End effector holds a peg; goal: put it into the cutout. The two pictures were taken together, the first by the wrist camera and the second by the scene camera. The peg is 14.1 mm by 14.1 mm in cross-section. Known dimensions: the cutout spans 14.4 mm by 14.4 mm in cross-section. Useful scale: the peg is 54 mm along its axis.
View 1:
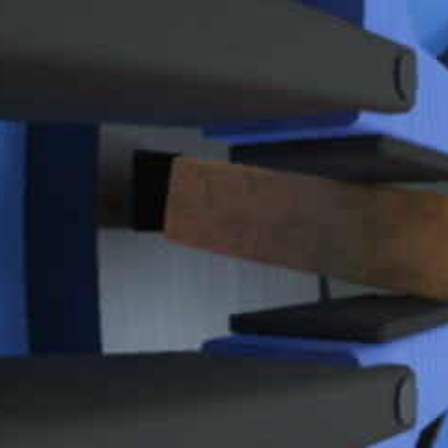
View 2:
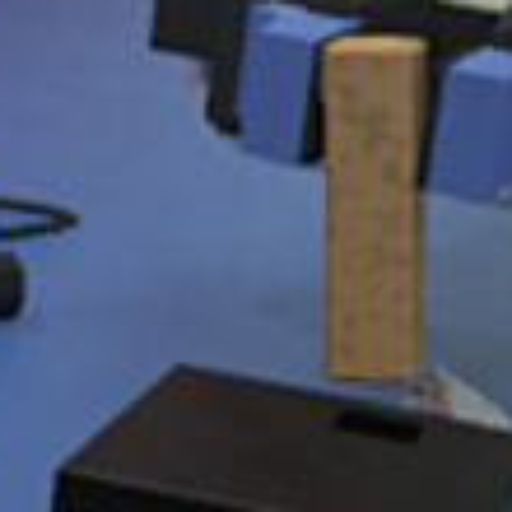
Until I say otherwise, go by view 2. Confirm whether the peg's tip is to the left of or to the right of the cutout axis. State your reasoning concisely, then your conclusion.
Tip at [376, 374], cutout at [378, 426]
Gap along the axis ≈ 8.4 mm
Pushed straight in, it lands at [368, 423]
Its miss has a component of 10.3 px to the left
Scale that way ≈ 6.11 px/mm
Offset = 10.3 / 6.11 = 1.7 mm
Answer: left

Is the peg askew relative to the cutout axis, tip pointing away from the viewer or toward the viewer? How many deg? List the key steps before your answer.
If it were straight, the peg would be seen about 76° from end-on
It's seen about 77° from end-on
Its tail end leans 77 - 76 = 1° away from the viewer, so its tip points toward the viewer
Answer: toward, 1°

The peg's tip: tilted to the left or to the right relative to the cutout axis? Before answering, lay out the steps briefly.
Tip at [376, 374]
50 mm back along its center line: [376, 66]
If it were straight, that would be at [425, 71]
The difference has a component of 49.7 px to the left
At about 6.36 px/mm, that's 49.7 / 6.36 = 7.8 mm
Its tail end leans asin(7.8 / 50) = 9° that way, so its tip points to the right
Answer: right

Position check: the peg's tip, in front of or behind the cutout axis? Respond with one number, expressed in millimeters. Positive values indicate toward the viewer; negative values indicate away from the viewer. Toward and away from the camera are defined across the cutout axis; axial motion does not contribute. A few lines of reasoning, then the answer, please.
View 2: tip at [376, 374], cutout at [378, 426]
View 1: tip at [191, 200], cutout at [159, 191]
Let g be the gap along the axis, d the offset away from view 2's camera, and s the offset to the right in view 2
s ≈ -1.7 mm
In view 2 it looks 8.3 mm out along the axis: 0.96 g + 0.26 d = 8.3
In view 1 it looks 5.6 mm out along the axis: 0.72 g - 0.7 d - 0.04 s = 5.6
Solving: g = 8.4 mm, d = 0.8 mm
Answer: -0.8

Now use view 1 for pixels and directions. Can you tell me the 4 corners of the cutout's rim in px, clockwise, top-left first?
[132, 147], [186, 154], [185, 231], [131, 232]

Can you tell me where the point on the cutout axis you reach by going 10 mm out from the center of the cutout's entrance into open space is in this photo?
[200, 189]

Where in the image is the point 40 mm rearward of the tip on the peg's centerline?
[397, 236]

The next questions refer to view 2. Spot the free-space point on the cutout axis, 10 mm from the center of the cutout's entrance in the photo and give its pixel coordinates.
[387, 368]

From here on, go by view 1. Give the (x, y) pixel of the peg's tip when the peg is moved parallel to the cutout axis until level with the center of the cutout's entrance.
[157, 201]
